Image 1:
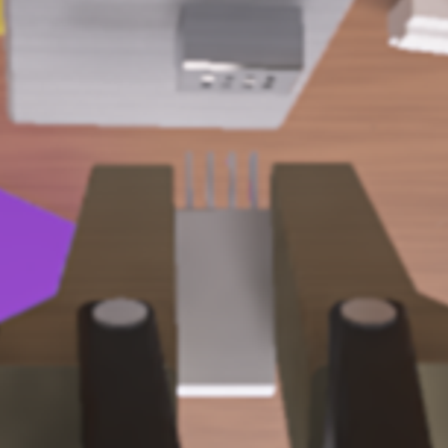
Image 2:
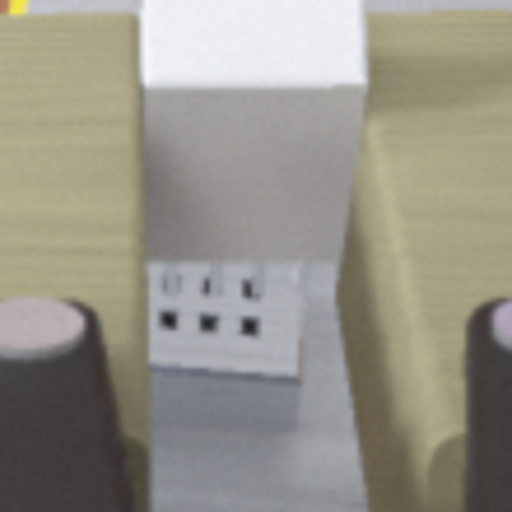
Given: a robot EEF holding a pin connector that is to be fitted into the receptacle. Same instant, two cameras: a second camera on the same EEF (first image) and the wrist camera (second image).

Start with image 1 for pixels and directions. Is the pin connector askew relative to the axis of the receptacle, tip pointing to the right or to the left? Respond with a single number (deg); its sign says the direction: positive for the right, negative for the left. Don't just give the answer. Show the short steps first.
Tip at (220, 156)
20 mm back along its center line: (223, 323)
If it were straight, that would be at (223, 323)
The difference has a component of 0.0 px to the right
At about 8.69 px/mm, that's 0.0 / 8.69 = 0.0 mm
Its tail end leans asin(0.0 / 20) = 0° that way
So: 0

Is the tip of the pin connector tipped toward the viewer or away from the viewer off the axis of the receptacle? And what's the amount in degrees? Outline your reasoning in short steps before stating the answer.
If it were straight, the pin connector would be seen about 73° from end-on
It's seen about 73° from end-on
Its tail end leans 73 - 73 = 0°
So: 0°

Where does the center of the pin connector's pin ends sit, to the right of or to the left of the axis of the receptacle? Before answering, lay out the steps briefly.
Tip at (220, 156), receptacle at (238, 81)
Gap along the axis ≈ 10.3 mm
Pushed straight in, it lands at (219, 74)
Its miss has a component of 19.0 px to the left
Scale that way ≈ 8.24 px/mm
Offset = 19.0 / 8.24 = 2.3 mm
So: left

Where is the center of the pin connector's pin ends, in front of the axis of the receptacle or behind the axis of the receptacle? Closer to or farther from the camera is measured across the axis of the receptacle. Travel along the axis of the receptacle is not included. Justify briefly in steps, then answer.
Image 1: tip at (220, 156), receptacle at (238, 81)
Image 2: tip at (236, 271), receptacle at (190, 302)
Let g be the gap along the axis, d the offset away from image 1's camera, and s the offset to the right in image 1
s ≈ -2.3 mm
In image 1 it looks 8.7 mm out along the axis: 0.94 g + 0.34 d = 8.7
In image 2 it looks 2.0 mm out along the axis: 0.43 g + 0.9 d - 0.1 s = 2.0
Solving: g = 10.3 mm, d = -3.0 mm
So: in front

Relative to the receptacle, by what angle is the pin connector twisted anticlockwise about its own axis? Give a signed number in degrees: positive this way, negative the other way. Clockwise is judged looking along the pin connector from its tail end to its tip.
6
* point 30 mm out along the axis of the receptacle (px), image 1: (243, 325)
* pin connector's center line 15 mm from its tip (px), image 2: (245, 151)
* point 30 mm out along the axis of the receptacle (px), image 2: (201, 63)
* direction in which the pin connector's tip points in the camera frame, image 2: [0.02, 0.48, 0.88]
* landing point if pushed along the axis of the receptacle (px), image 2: (230, 343)
